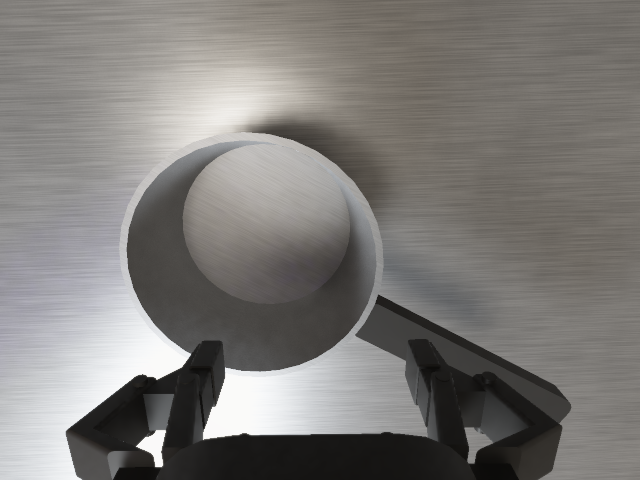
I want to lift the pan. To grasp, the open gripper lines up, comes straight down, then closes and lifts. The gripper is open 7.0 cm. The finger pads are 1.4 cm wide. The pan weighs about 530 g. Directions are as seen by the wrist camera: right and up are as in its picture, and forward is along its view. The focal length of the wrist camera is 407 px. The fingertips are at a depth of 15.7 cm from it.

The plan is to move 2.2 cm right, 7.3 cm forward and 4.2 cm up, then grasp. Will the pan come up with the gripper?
Yes.

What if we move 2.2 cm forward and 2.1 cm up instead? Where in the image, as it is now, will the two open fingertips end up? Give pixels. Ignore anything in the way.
[236, 295] and [395, 294]

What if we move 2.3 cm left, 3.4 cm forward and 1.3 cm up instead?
[193, 310] and [342, 309]

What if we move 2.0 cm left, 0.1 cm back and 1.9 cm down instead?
[171, 410] and [355, 408]

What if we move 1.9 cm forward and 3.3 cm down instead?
[235, 423] and [396, 421]

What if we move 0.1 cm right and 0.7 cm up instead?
[227, 342] and [409, 340]

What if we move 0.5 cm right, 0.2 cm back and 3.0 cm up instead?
[234, 282] and [418, 282]

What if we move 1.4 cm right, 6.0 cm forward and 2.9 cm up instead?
[276, 271] and [408, 271]

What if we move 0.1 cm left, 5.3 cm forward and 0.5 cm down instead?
[247, 339] and [383, 338]
